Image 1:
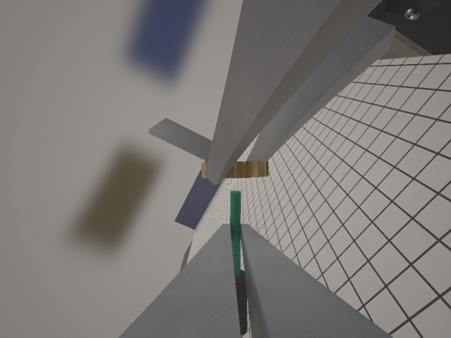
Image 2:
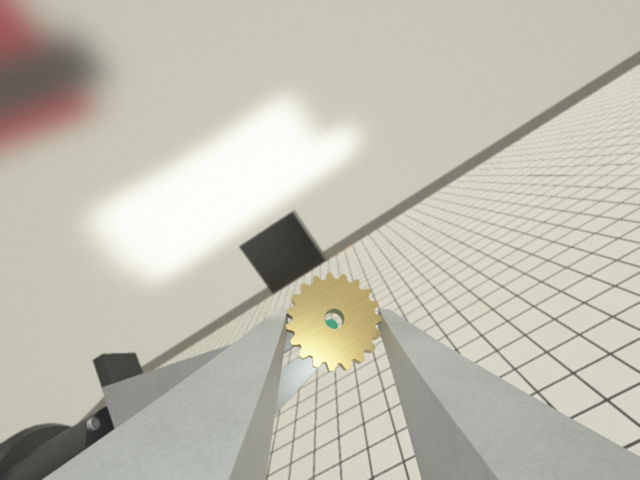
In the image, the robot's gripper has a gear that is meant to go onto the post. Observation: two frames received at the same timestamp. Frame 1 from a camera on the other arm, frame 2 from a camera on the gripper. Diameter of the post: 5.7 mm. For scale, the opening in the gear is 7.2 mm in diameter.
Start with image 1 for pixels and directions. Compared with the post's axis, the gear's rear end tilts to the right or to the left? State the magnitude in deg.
left, 2 degrees

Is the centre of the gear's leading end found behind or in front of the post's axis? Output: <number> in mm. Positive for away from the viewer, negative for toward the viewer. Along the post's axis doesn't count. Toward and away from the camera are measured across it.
0.4

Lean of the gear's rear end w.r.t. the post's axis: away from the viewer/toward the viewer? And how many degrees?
away, 3 degrees

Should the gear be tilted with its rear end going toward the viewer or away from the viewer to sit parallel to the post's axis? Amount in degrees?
toward, 3 degrees
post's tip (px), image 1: (235, 191)
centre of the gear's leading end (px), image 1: (235, 176)
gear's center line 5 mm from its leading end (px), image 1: (234, 166)
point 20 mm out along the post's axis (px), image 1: (235, 153)
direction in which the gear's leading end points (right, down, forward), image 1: [0.03, 1.00, 0.02]
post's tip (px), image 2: (330, 326)
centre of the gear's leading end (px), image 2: (332, 322)
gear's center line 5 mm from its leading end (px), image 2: (333, 320)
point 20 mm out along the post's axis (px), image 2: (333, 319)
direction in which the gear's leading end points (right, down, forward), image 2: [-0.05, 0.42, 0.91]
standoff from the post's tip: 7.8 mm
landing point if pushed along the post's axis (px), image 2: (331, 325)
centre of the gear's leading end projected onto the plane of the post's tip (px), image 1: (235, 191)

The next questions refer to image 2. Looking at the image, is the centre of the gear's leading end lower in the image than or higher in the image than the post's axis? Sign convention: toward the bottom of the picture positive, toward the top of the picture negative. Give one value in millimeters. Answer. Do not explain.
-0.4
